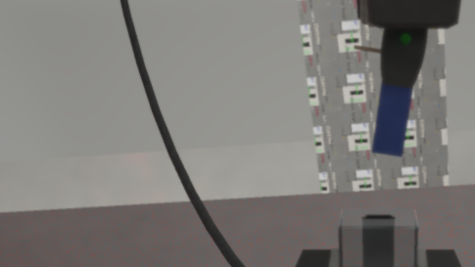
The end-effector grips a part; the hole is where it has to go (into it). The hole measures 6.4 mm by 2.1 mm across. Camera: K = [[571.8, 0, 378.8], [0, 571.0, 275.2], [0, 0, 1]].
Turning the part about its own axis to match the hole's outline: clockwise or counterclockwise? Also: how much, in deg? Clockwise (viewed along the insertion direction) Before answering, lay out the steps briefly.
Across its tip, its midline runs from (372, 152) to (401, 156)
Matched to the hole, that would run from (372, 152) to (401, 156)
So it's rolled about 0°
=> 0°
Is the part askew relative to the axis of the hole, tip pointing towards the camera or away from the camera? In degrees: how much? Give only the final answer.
towards, 7°
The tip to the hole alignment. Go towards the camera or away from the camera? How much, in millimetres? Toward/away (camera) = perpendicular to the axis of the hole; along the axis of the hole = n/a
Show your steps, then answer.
Tip at (386, 154), hole at (378, 216)
Gap along the axis ≈ 12.3 mm
Pushed straight in, it lands at (386, 214)
Its miss has a component of 2.1 px away from the camera
Scale that way ≈ 1.69 px/mm
Offset = 2.1 / 1.69 = 1.2 mm
=> towards, 1.2 mm
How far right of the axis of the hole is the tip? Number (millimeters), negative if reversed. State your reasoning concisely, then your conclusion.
Tip at (386, 154), hole at (378, 216)
Gap along the axis ≈ 12.3 mm
Pushed straight in, it lands at (386, 214)
Its miss has a component of 8.1 px right
Scale that way ≈ 4.96 px/mm
Offset = 8.1 / 4.96 = 1.6 mm
=> 1.6
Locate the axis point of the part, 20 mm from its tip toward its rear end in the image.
(403, 44)
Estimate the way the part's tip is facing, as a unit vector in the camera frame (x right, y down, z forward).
[-0.15, 0.94, 0.31]
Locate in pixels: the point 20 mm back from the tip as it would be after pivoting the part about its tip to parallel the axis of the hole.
(387, 42)
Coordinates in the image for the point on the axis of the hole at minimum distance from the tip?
(378, 155)
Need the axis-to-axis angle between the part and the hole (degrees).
11°
